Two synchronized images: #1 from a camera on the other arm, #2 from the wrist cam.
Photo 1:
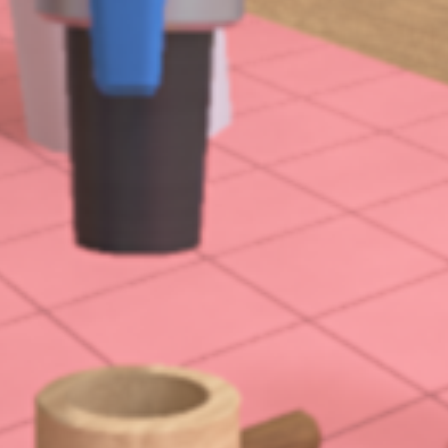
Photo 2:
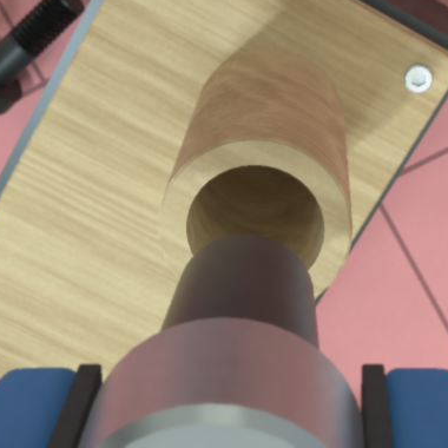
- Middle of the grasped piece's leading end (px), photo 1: [137, 241]
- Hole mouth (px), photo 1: [138, 394]
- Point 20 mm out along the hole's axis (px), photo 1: [140, 236]
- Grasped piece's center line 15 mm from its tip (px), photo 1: [139, 117]
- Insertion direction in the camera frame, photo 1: [-0.05, 0.97, 0.23]
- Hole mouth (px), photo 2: [255, 229]
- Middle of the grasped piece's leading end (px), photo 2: [246, 297]
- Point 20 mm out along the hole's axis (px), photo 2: [245, 302]
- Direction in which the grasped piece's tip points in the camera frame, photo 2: [-0.02, -0.30, 0.95]
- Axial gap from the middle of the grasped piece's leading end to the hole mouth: 19 mm
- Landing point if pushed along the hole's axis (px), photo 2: [255, 227]
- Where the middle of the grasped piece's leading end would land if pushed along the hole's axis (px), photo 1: [136, 394]
